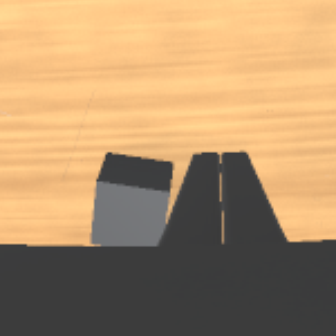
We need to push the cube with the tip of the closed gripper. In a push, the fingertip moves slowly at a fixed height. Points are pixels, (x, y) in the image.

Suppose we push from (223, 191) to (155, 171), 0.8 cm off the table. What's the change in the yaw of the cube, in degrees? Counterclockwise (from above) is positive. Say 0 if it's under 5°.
33
